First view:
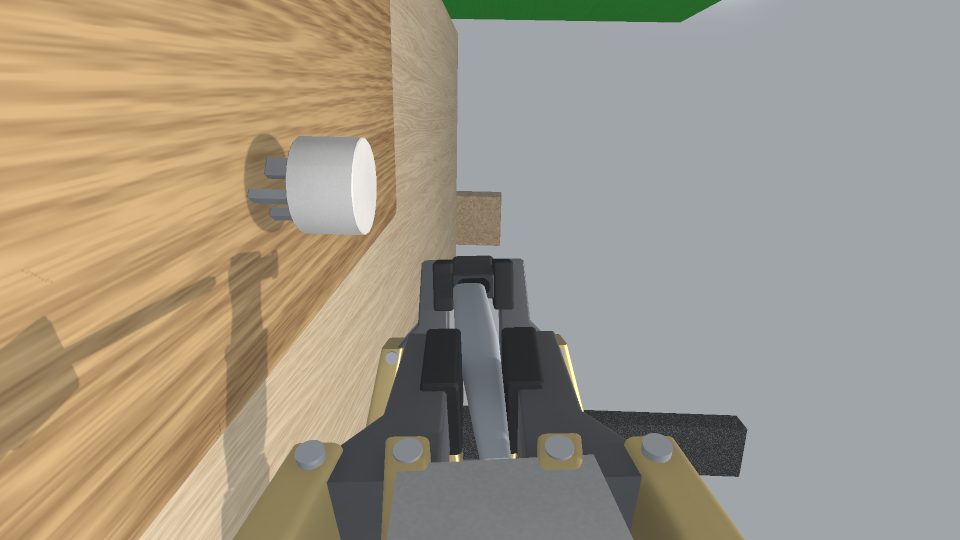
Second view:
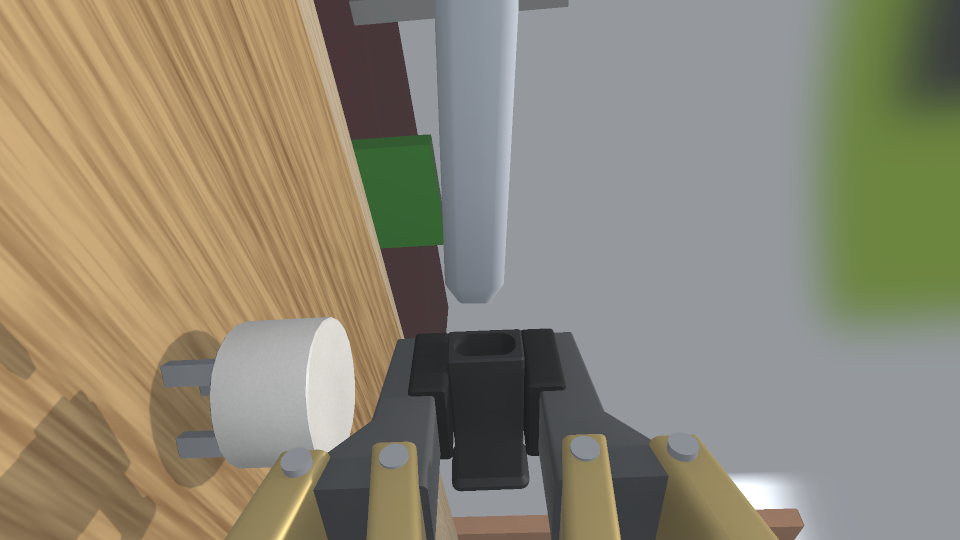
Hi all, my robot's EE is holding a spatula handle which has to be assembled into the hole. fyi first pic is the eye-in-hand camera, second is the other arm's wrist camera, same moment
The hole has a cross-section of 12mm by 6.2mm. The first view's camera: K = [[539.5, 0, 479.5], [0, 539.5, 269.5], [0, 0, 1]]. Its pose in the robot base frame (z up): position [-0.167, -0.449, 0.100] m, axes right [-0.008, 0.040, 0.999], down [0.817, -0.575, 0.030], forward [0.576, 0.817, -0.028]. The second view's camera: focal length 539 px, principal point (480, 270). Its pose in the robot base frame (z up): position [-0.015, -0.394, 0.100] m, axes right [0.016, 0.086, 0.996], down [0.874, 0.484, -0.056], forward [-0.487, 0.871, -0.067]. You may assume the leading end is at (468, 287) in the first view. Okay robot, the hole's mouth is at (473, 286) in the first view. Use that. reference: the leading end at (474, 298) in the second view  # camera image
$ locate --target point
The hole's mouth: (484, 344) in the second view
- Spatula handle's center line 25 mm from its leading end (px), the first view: (472, 310)
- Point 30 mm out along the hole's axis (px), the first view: (473, 305)
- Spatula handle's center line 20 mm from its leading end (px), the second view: (475, 206)
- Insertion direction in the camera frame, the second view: [0.04, 0.82, 0.57]
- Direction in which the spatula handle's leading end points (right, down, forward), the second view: [-0.01, 0.77, 0.64]
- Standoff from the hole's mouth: 10 mm
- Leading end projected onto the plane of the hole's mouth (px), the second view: (476, 338)
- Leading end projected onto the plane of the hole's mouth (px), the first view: (468, 281)

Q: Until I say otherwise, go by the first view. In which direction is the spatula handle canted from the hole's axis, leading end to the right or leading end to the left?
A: Left

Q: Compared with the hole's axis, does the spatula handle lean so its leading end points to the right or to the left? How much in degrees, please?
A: 2.8° left

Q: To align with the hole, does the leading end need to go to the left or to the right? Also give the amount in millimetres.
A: 2 mm right

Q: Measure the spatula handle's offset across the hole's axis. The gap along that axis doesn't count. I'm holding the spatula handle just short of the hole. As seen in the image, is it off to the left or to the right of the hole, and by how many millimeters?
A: To the left, 2 mm

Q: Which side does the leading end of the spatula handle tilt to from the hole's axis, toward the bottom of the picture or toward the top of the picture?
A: Up

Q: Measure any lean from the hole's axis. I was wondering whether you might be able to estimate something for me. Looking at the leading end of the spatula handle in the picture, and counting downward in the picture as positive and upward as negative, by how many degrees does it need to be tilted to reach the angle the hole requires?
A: +4.9°

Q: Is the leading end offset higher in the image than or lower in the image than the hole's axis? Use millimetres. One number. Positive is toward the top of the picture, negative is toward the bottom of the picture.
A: 2

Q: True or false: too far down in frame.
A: False

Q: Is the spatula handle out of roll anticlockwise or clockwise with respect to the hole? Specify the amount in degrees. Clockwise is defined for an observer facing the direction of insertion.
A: 0.0°

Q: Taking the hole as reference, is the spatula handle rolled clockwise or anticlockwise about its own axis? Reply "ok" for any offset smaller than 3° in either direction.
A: ok

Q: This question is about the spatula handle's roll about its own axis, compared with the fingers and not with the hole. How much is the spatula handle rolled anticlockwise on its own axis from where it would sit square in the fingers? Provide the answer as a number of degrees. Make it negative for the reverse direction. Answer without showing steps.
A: -0.2
